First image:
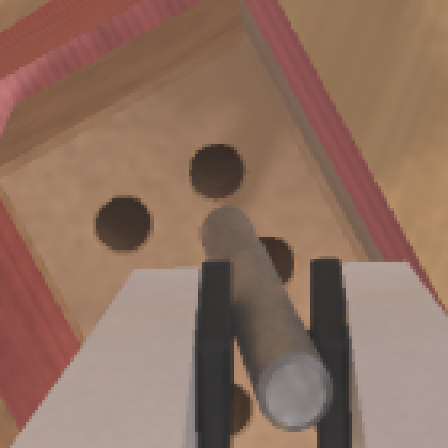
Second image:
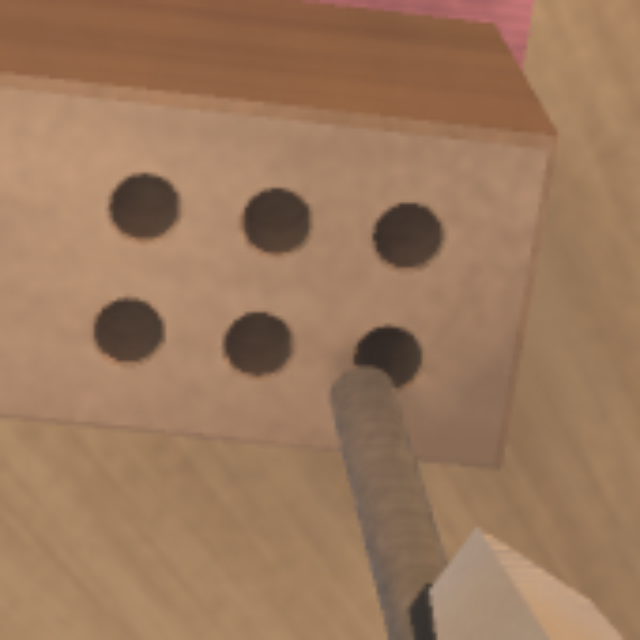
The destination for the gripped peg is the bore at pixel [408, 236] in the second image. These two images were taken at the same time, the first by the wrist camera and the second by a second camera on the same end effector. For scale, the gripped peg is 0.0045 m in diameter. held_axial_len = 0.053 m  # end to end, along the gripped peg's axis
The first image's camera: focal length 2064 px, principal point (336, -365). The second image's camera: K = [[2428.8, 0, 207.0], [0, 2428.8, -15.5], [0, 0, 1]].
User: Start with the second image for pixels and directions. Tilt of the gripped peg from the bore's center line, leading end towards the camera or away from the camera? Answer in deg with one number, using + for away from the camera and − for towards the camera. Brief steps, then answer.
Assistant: If it were straight, the gripped peg would be seen about 25° from end-on
It's seen about 30° from end-on
Its tail end leans 30 - 25 = 5° away from the camera, so its leading end points towards the camera
Answer: -5
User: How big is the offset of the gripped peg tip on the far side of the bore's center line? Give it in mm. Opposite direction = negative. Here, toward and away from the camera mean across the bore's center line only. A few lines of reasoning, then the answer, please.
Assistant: The second image: leading end at (361, 392), bore at (408, 236)
The first image: leading end at (226, 232), bore at (123, 224)
Let g be the gap along the axis, d the offset away from the second image's camera, and s the offset to the right in the second image
s ≈ -6.1 mm
In the second image it looks 9.0 mm out along the axis: 0.37 g + 0.93 d + 0.04 s = 9.0
In the first image it looks 0.1 mm out along the axis: 0.25 g - 0.81 d - 0.53 s = 0.1
Solving: g = 8.6 mm, d = 6.5 mm
Answer: 6.5
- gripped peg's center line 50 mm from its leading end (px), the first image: (289, 380)
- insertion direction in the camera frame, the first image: [-0.08, 0.02, 1.00]
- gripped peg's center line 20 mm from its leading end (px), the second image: (406, 556)
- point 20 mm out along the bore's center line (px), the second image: (446, 349)
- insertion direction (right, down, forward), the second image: [-0.04, -0.25, 0.97]
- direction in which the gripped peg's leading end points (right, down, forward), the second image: [-0.08, -0.34, 0.94]
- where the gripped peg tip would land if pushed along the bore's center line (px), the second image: (349, 342)
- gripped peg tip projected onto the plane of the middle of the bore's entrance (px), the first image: (223, 207)
